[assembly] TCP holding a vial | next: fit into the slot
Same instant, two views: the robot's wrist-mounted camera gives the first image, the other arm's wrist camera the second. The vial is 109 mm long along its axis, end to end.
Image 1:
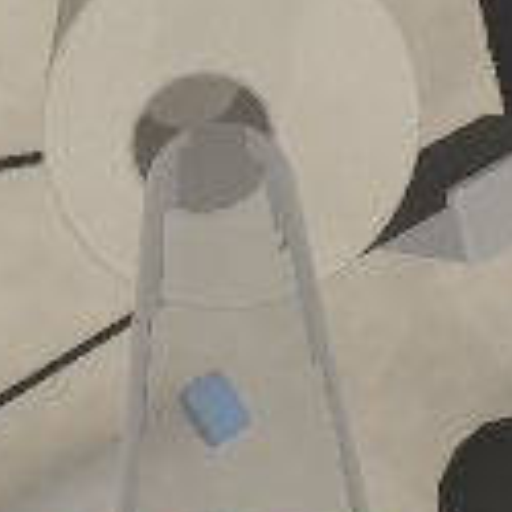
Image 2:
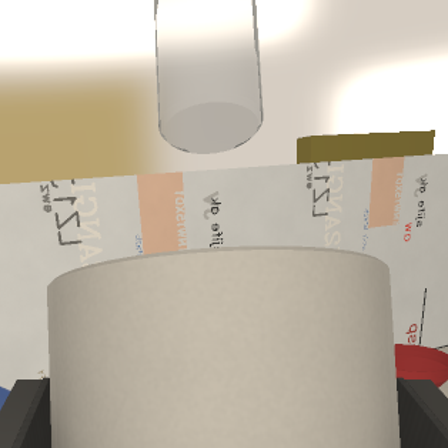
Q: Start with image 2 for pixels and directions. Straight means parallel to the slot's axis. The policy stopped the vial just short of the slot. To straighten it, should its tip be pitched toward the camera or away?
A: Its tip should be pitched away from the camera.
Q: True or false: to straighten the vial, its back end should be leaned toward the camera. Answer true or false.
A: true
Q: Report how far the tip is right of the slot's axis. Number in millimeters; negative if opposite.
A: 2
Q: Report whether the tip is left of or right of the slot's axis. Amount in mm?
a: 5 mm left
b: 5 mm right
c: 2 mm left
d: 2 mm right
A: d
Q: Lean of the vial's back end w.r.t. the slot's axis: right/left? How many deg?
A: 0°
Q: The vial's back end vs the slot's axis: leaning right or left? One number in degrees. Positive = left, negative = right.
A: 0
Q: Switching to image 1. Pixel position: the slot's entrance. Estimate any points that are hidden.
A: [203, 147]
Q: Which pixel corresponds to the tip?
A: [220, 194]
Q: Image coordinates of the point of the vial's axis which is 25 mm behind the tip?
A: [225, 270]
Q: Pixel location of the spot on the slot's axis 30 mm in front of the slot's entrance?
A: [219, 213]
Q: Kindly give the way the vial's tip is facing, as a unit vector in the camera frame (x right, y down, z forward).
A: [0.03, -0.48, 0.88]
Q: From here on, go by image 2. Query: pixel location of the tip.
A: [210, 130]
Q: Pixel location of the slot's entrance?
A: [207, 289]
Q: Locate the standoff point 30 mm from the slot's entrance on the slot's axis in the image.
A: [200, 124]
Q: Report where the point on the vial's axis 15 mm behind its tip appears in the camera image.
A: [206, 52]
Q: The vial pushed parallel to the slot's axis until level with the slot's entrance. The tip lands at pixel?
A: [217, 288]
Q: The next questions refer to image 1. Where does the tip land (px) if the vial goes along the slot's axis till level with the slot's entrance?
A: [204, 133]
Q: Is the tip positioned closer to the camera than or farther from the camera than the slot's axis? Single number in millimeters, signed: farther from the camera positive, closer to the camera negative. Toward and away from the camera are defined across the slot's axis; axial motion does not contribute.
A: -2
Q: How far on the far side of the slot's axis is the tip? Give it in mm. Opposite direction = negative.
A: -2
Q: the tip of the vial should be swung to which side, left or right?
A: left
